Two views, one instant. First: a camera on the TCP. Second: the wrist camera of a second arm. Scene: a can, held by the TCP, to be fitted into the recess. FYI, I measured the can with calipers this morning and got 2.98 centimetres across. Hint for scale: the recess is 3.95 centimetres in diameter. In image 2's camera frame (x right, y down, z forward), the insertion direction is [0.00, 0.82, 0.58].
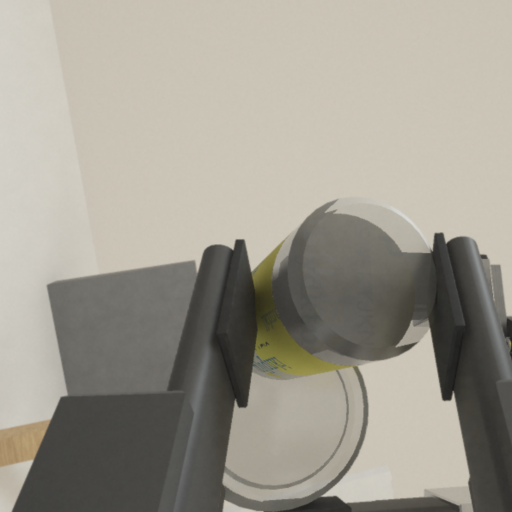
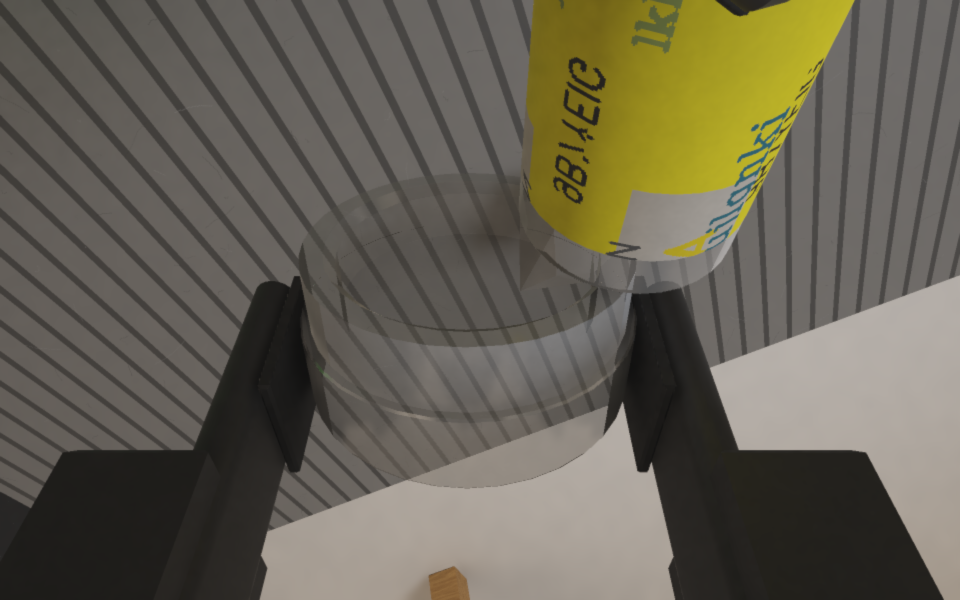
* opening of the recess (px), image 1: [274, 409]
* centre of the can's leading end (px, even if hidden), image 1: [279, 323]
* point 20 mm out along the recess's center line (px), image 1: [269, 409]
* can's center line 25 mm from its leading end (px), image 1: [311, 306]
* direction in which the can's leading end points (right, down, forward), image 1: [-0.40, 0.27, 0.88]
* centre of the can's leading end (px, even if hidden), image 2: [622, 217]
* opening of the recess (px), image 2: [468, 241]
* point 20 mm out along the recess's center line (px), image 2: [466, 108]
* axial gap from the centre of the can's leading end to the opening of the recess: 5 mm
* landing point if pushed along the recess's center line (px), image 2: [617, 246]
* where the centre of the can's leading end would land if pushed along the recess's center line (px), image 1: [280, 325]
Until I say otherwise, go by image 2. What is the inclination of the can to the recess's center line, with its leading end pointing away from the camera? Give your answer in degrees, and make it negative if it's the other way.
19.0
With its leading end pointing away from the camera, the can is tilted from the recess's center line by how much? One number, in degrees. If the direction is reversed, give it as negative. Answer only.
19.0
